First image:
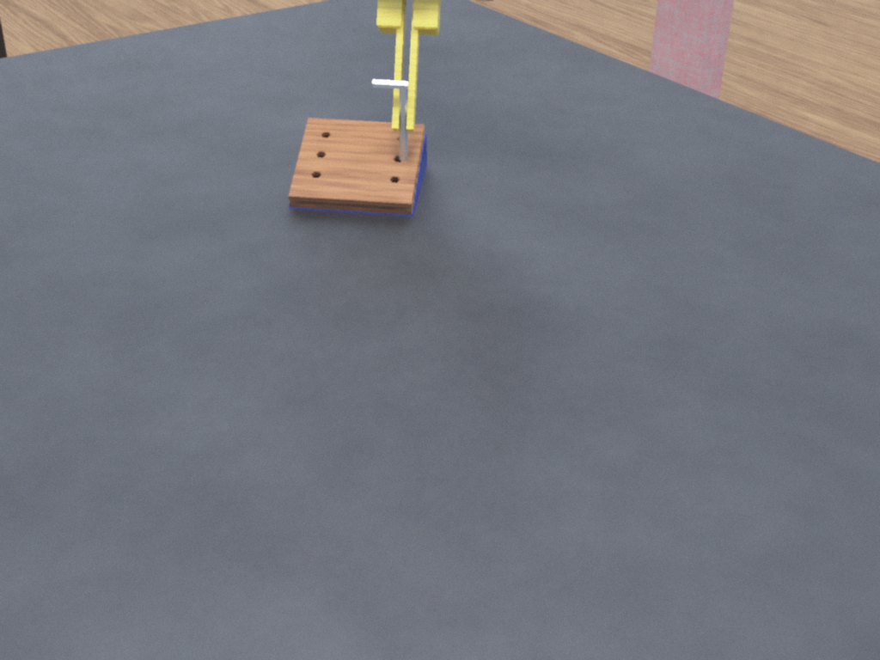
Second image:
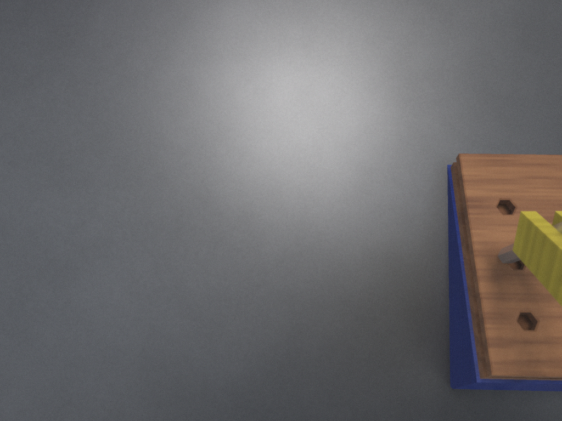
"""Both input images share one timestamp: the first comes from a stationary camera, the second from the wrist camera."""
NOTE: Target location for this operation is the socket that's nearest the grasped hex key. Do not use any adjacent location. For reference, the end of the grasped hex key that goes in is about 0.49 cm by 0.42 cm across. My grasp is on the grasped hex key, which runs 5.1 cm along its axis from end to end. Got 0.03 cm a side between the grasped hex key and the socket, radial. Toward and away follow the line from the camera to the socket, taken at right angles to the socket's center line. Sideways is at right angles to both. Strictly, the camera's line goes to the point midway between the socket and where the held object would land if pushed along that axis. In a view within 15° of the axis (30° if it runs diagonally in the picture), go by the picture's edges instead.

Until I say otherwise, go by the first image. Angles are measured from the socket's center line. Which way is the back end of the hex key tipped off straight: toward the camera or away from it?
The back end is tipped away from the camera.
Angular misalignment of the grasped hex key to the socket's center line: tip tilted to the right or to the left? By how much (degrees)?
2° left
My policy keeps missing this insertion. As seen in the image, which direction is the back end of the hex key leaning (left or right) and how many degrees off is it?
Right, 2 degrees
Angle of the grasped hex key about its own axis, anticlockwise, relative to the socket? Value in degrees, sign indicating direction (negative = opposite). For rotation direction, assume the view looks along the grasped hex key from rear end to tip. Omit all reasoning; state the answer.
+1
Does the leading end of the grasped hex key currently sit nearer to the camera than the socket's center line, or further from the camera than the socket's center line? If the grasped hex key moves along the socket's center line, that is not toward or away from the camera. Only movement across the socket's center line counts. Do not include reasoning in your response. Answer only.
nearer
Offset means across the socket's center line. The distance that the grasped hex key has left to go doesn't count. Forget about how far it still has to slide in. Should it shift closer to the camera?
No
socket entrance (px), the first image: (398, 158)
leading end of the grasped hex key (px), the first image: (403, 159)
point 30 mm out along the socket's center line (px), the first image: (396, 119)
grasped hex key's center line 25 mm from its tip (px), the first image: (403, 122)
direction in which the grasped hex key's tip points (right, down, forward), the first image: [-0.02, 0.75, 0.66]
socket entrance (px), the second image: (516, 260)
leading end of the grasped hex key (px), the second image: (505, 256)
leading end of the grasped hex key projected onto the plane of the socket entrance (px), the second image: (505, 256)
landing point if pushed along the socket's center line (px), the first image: (403, 160)
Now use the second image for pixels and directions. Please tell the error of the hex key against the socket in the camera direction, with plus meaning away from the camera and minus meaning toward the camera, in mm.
-1.8 mm
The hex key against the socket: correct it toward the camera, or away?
away
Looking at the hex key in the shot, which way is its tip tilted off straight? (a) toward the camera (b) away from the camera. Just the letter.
b
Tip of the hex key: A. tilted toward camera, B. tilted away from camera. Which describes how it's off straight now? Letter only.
B
